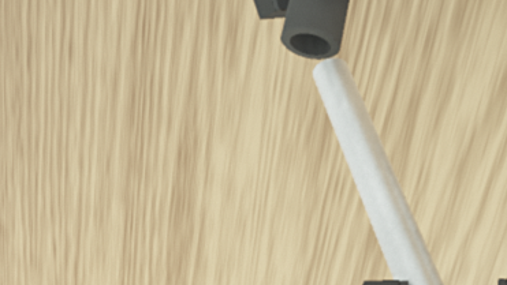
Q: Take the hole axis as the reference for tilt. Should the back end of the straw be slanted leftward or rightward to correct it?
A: It should be slanted leftward.
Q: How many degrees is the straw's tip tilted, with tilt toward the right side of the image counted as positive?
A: -24°
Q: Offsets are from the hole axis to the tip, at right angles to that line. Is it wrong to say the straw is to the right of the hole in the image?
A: No
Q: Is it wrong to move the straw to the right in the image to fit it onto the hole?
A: Yes
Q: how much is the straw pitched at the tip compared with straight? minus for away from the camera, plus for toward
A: -17°
